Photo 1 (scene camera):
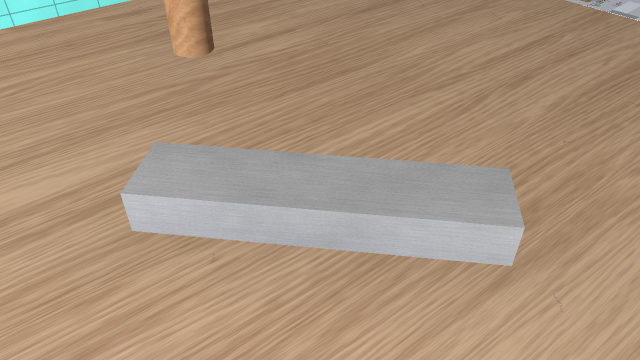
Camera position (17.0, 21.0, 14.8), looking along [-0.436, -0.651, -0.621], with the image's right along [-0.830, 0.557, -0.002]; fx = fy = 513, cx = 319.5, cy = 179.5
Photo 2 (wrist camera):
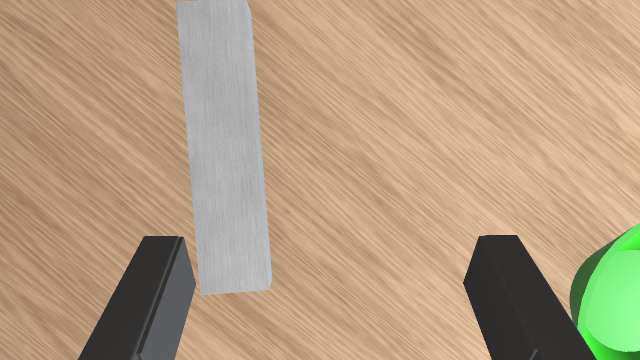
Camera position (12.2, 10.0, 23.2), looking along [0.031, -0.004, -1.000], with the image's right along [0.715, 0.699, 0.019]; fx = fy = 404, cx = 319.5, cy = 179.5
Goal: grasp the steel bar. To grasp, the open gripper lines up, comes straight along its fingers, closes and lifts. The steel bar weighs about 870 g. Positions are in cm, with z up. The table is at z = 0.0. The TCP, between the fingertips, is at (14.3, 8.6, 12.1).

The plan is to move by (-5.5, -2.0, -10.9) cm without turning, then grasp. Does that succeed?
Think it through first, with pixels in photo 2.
Open fingertips: (151, 171) and (294, 171)
Their height above the table: 1.2 cm
Way in: clear.
The fingers overlap it by 1.7 cm from their tips.
Width at the pads: 3.6 cm
Once gripped, the pads press on it head-on.
Weight: about 870 g
Center of mass: (226, 148)
The pads can hold that.
Answer: Yes

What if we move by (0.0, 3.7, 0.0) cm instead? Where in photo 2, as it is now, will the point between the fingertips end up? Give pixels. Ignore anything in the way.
(425, 164)

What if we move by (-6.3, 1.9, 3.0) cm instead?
(180, 3)

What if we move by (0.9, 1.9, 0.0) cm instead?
(402, 232)

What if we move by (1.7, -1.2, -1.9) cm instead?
(340, 309)

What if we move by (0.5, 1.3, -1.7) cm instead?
(369, 229)

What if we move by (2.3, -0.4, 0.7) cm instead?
(386, 339)
